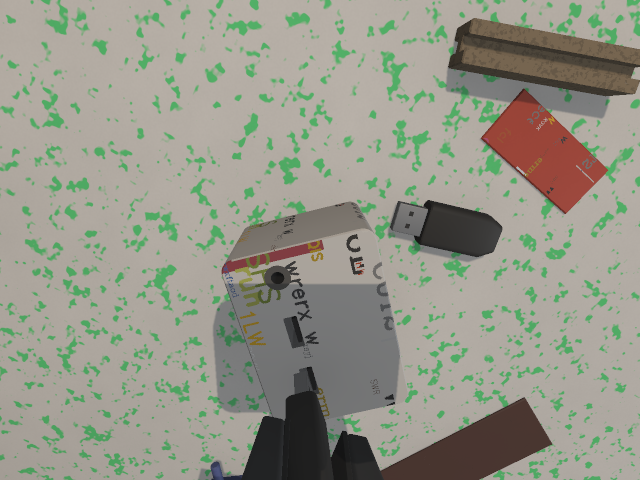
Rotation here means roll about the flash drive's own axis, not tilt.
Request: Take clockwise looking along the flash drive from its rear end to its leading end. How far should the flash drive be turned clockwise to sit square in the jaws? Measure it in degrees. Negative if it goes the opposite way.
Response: 31
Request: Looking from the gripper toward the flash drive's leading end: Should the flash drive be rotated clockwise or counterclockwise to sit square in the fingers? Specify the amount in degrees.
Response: Clockwise, 31°
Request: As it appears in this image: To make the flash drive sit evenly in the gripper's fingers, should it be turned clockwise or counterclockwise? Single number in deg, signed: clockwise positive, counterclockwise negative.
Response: 31
